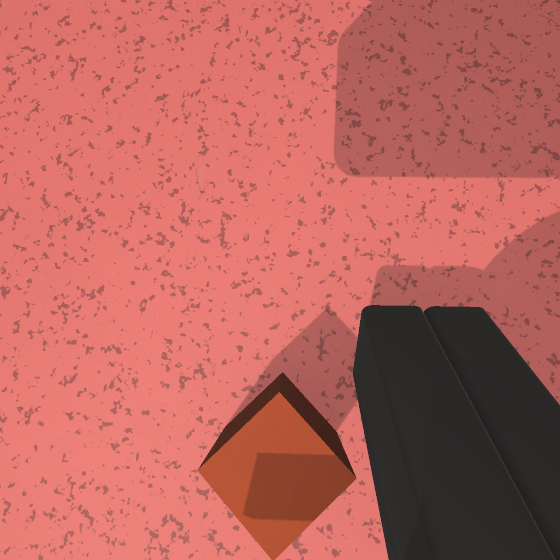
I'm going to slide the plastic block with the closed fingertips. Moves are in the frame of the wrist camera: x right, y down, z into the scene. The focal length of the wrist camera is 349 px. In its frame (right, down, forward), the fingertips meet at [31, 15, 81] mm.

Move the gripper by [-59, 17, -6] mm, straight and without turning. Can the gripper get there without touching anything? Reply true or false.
false

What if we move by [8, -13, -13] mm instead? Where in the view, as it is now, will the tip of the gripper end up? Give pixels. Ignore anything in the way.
[479, 286]

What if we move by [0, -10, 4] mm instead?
[406, 300]

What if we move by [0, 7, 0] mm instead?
[413, 371]
